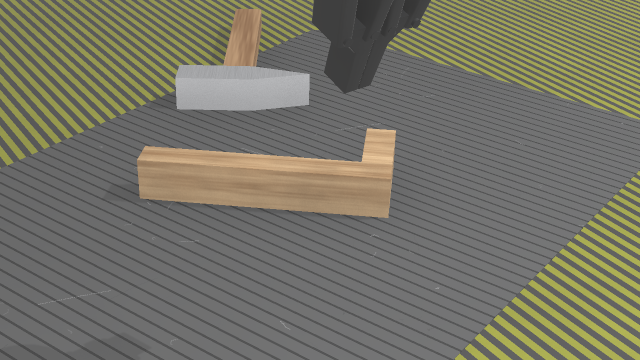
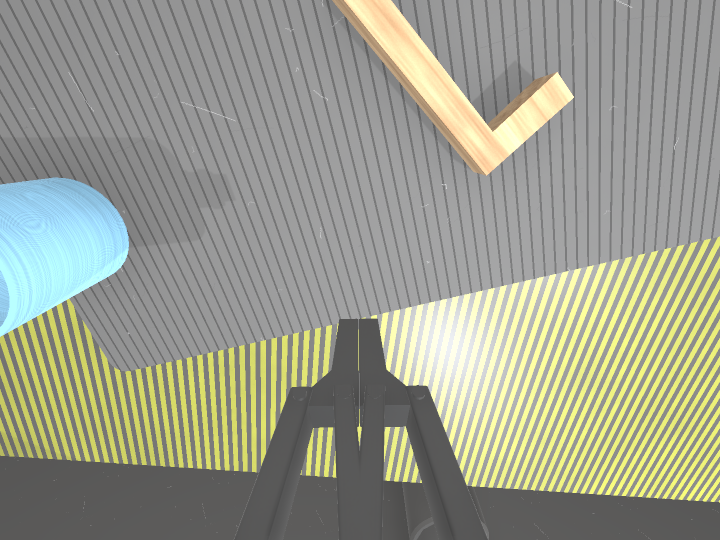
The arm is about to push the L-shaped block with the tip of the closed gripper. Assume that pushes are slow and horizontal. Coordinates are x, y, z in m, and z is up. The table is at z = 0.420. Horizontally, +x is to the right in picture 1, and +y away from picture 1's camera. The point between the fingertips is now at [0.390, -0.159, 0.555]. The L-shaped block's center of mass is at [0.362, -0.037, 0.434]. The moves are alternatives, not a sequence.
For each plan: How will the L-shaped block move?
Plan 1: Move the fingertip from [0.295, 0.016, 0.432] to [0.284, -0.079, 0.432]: It slides, and turns counterclockwise by about 35° (seen from above).
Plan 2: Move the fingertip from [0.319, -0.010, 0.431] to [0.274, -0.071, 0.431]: It slides, and turns counterclockwise by about 30° (seen from above).
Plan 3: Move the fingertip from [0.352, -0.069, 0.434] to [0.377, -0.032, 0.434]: It slides, and turns counterclockwise by about 10° (seen from above).
